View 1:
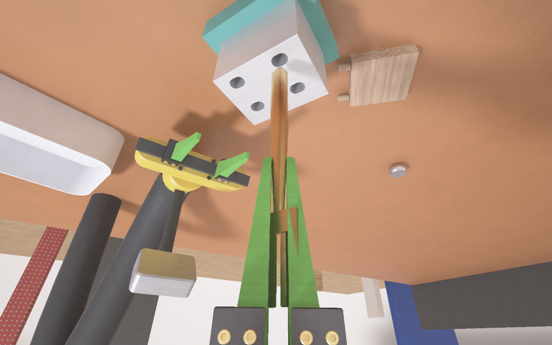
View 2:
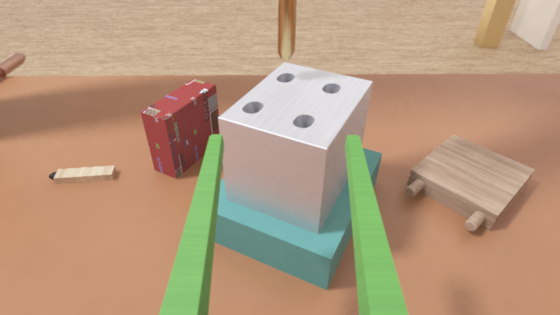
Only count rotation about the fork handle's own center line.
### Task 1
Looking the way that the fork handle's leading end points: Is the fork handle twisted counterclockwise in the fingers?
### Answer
Yes
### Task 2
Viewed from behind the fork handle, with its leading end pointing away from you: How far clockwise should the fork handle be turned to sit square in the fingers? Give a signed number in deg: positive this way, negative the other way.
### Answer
30
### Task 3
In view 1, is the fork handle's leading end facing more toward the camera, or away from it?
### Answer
Away
